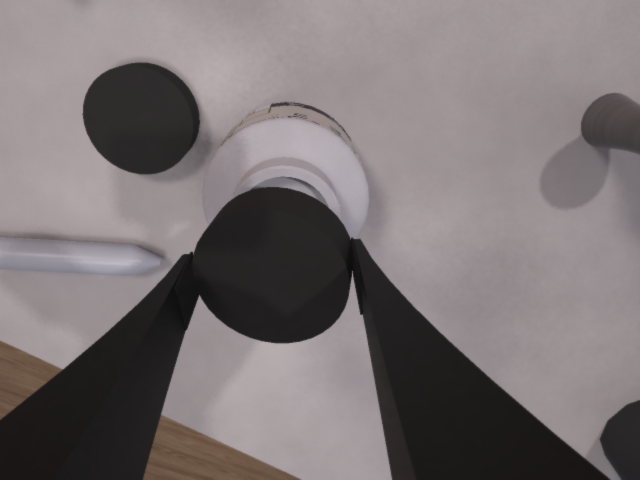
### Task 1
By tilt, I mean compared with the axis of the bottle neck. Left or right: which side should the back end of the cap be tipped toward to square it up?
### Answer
Right

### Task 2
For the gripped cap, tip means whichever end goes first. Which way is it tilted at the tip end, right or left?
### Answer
right

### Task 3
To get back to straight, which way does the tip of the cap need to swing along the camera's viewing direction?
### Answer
Away from the camera

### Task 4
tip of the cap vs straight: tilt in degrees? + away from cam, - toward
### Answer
-6°
